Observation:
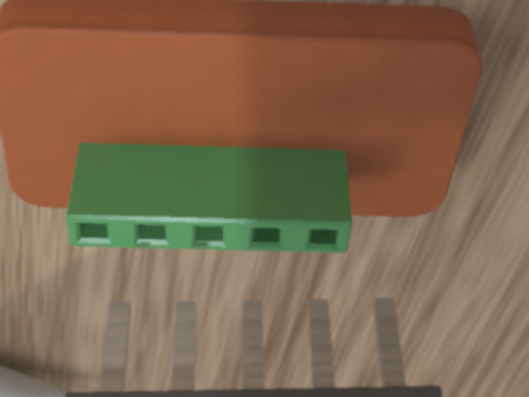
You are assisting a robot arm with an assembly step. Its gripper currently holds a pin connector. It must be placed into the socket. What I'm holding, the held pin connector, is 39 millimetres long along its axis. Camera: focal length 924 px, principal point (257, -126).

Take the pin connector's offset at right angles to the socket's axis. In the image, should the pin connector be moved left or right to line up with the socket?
Left
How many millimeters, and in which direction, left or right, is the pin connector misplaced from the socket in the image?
6 mm, right
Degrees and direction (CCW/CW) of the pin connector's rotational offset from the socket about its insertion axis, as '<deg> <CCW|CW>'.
3 CCW
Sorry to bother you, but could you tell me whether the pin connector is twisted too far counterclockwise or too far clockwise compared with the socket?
Counterclockwise
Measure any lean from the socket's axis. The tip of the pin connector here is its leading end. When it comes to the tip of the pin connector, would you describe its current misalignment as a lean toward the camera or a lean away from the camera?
Toward
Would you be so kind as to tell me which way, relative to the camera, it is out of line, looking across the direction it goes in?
Toward the camera
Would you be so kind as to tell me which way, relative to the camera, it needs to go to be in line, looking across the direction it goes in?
Away from the camera
